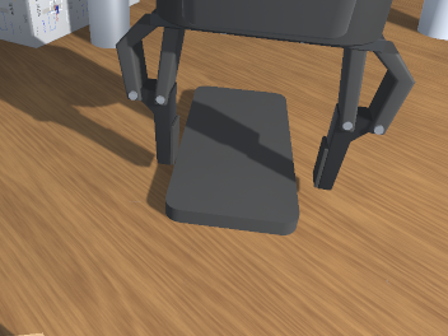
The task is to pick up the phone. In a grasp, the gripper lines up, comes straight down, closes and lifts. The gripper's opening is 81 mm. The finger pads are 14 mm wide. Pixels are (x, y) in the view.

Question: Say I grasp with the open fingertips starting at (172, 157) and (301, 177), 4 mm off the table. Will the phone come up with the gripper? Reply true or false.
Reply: true
